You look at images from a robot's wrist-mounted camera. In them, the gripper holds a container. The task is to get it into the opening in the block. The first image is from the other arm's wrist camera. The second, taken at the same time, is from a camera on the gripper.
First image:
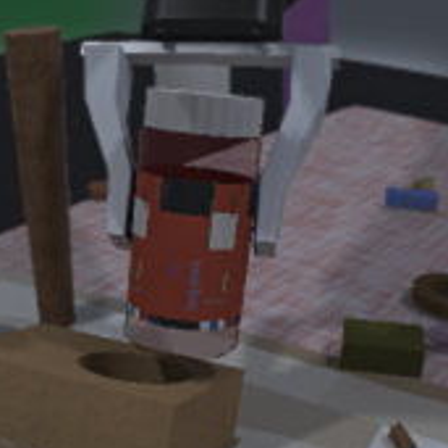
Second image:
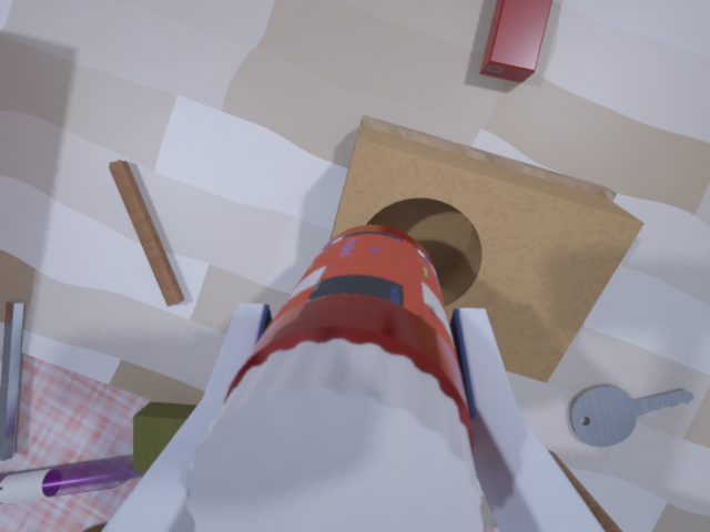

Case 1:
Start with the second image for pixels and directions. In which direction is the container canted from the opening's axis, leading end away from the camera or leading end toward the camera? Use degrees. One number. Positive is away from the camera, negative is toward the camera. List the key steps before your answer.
If it were straight, the container would be seen about 28° from end-on
It's seen about 21° from end-on
Its back end leans 28 - 21 = 7° toward the camera, so its leading end points away from the camera
Final answer: 7
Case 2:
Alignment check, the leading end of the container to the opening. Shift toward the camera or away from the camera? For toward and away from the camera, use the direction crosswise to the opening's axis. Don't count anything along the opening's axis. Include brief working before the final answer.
The second image: leading end at [373, 285], opening at [417, 258]
The first image: leading end at [180, 341], opening at [135, 367]
Let g be the gap along the axis, d the offset away from the second image's camera, and s the offset to the right in the second image
s ≈ -13.7 mm
In the second image it looks 8.0 mm out along the axis: 0.41 g + 0.91 d + 0.11 s = 8.0
In the first image it looks 10.8 mm out along the axis: 0.97 g + 0.24 d + 0.05 s = 10.8
Solving: g = 10.4 mm, d = 5.8 mm
Final answer: toward
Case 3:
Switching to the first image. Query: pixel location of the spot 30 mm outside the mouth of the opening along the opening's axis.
[146, 282]
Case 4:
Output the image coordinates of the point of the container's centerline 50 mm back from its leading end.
[195, 200]
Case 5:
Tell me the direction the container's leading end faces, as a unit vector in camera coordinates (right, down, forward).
[-0.08, 0.93, 0.37]
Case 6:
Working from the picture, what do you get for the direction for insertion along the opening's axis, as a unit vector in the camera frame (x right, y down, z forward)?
[-0.12, 0.96, 0.25]
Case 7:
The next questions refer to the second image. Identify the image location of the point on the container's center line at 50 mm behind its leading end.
[357, 368]
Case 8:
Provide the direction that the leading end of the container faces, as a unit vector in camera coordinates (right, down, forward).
[0.11, -0.30, 0.95]
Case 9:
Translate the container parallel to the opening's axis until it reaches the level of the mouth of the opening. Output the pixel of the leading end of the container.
[375, 271]
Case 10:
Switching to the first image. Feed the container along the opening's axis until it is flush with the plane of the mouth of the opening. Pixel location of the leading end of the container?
[176, 370]
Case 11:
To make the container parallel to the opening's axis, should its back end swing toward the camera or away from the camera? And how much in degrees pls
away, 7°
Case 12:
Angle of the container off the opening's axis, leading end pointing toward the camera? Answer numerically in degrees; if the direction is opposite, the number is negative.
-7
